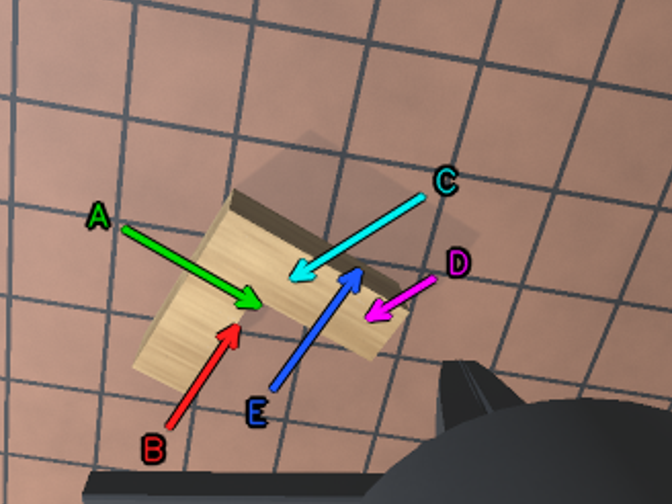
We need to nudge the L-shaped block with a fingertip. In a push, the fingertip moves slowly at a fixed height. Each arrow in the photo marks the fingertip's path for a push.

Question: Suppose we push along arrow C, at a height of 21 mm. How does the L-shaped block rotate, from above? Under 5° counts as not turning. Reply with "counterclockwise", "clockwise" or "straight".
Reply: straight
